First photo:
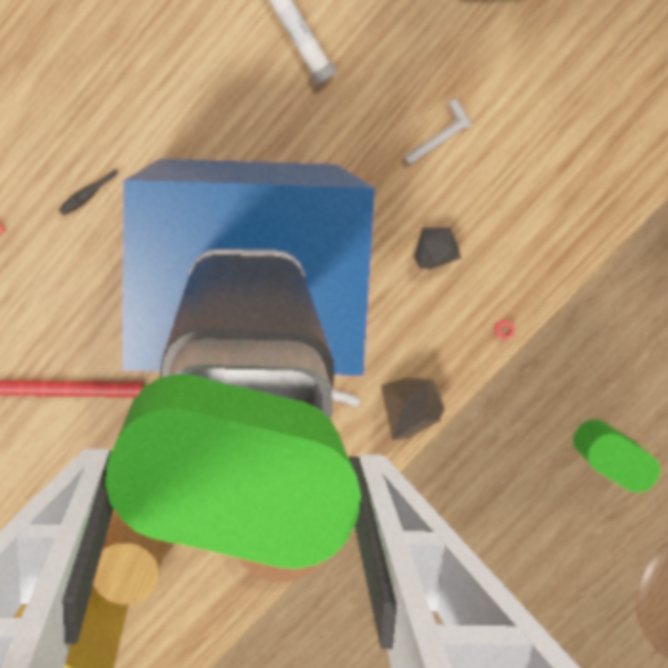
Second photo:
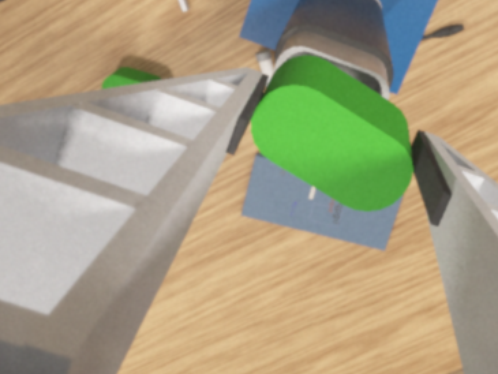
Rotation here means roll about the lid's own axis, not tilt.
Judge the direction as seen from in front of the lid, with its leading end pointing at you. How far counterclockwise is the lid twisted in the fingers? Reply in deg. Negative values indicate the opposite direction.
13

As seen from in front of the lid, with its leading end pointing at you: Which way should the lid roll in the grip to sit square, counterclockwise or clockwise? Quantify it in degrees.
Clockwise, 13 degrees
